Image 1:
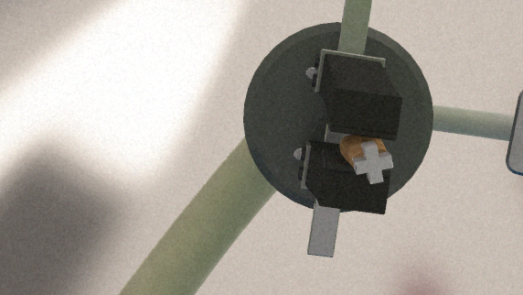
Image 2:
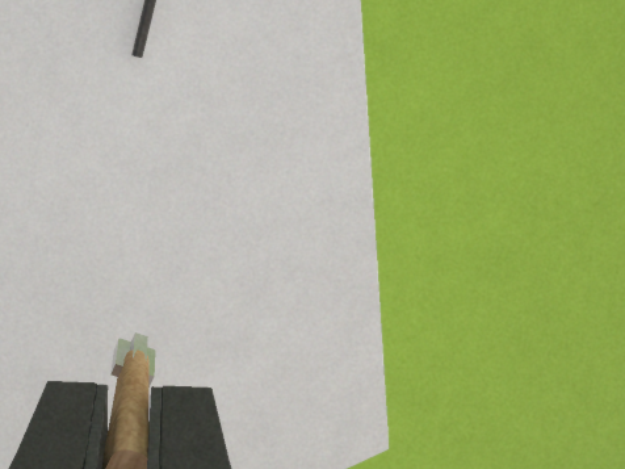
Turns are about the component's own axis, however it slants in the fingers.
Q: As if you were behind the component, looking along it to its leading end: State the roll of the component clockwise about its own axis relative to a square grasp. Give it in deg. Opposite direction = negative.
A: 19
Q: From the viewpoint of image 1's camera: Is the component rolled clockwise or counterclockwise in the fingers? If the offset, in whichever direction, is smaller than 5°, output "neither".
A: Counterclockwise
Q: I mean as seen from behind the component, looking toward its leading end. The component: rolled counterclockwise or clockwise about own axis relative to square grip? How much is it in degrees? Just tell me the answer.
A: 19° clockwise
